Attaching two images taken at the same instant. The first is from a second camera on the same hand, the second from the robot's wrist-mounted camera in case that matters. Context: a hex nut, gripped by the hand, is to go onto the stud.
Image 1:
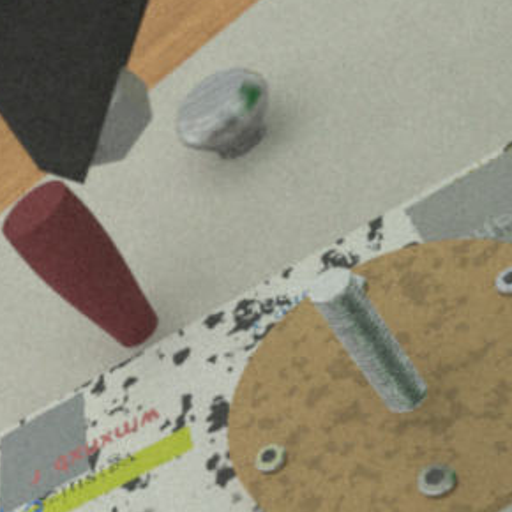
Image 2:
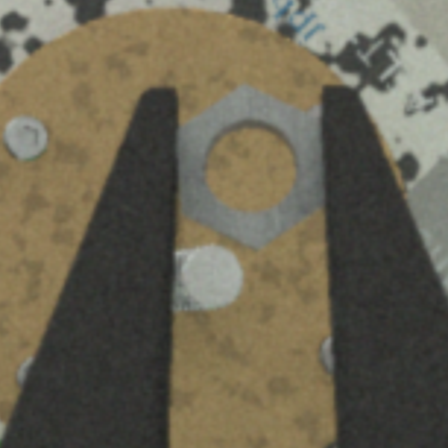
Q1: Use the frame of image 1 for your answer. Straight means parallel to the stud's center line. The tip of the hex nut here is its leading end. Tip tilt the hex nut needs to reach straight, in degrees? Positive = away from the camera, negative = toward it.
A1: -11.1°
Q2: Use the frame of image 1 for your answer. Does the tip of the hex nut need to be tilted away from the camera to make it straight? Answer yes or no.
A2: no
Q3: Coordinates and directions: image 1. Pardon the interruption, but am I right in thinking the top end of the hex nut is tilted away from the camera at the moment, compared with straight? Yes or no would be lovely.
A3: No
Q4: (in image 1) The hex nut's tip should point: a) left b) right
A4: a
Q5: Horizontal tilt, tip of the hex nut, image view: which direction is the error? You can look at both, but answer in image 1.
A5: Right
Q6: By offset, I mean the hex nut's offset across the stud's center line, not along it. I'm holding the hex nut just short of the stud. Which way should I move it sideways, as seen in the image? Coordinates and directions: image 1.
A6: Right.
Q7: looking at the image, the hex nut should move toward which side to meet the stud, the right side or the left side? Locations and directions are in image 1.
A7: the right side
